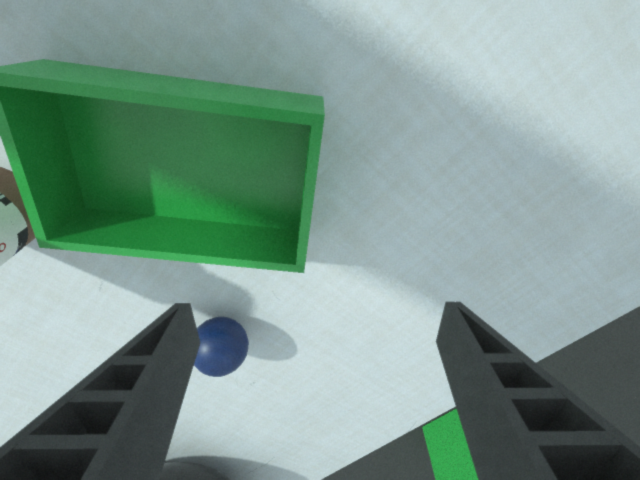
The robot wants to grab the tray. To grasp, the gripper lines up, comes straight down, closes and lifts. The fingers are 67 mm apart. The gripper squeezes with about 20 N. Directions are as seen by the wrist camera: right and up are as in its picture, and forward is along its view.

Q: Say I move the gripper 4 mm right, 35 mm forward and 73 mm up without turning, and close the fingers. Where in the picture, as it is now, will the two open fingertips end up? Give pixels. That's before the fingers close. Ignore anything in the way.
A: (240, 105) and (420, 104)

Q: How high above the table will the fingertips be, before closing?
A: 17 mm

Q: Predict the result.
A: A finger hits the tray on the way in.
